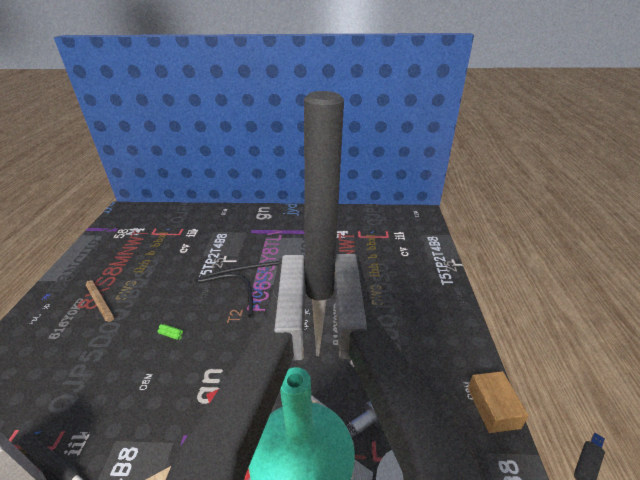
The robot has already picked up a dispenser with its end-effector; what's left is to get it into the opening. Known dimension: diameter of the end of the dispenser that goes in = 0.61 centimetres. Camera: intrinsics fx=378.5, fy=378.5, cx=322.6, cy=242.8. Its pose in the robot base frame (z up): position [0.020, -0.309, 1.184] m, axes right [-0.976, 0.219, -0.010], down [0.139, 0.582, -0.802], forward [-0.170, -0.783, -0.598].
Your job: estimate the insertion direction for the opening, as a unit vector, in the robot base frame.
[0.00, 0.00, -1.00]
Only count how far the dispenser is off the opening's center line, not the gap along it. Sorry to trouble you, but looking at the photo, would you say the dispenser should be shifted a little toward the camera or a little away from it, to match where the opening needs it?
toward
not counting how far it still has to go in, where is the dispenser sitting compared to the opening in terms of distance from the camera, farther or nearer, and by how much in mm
farther, 6.1 mm
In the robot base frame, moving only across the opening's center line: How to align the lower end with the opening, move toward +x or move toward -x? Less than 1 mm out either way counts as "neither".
+x
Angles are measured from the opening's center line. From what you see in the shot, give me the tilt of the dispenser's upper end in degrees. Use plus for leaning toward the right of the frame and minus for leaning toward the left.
2°
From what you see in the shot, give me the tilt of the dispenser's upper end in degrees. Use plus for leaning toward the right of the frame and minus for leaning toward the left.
2°
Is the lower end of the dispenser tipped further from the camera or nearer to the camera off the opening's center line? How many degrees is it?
0 degrees
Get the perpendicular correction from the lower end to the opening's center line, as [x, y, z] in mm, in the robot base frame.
[11.2, 4.7, 0.0]
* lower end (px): [317, 355]
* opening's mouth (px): [294, 380]
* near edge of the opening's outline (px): [295, 387]
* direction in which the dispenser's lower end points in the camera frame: [-0.02, 0.81, 0.59]
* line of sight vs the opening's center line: 34 degrees
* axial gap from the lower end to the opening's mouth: 7.9 mm
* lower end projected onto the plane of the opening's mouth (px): [318, 366]
